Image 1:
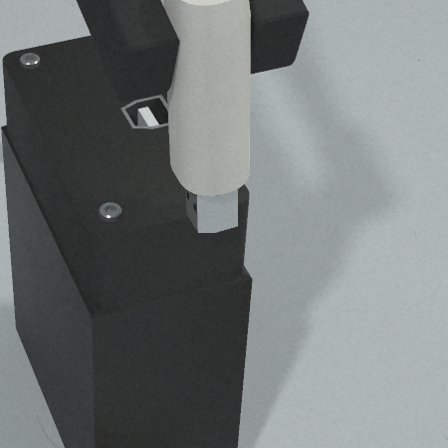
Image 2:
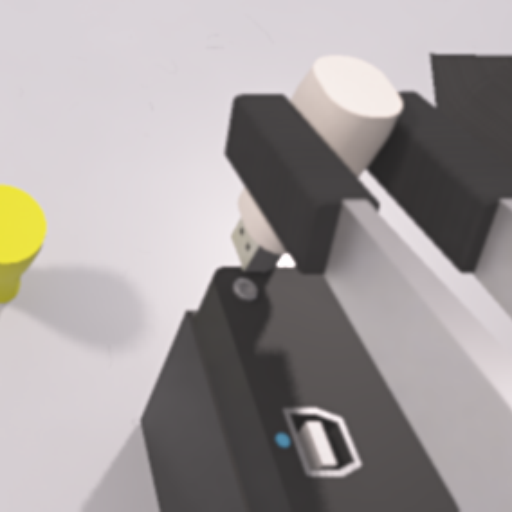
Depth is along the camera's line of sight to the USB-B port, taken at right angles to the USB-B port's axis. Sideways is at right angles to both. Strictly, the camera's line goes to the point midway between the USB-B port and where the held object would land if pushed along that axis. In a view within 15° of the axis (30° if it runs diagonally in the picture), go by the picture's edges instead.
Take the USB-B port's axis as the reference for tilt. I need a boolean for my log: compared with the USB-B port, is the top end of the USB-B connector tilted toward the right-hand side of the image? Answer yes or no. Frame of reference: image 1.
no

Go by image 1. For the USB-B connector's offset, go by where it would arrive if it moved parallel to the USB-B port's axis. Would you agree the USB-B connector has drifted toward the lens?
Yes

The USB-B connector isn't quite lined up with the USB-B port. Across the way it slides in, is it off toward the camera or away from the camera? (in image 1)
toward

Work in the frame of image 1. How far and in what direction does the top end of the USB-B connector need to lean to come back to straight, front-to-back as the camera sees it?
2° away from the camera

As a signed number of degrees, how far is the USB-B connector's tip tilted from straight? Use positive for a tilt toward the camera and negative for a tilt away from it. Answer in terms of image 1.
-2°

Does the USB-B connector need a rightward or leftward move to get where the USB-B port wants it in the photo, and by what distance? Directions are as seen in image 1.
Leftward, 13 mm
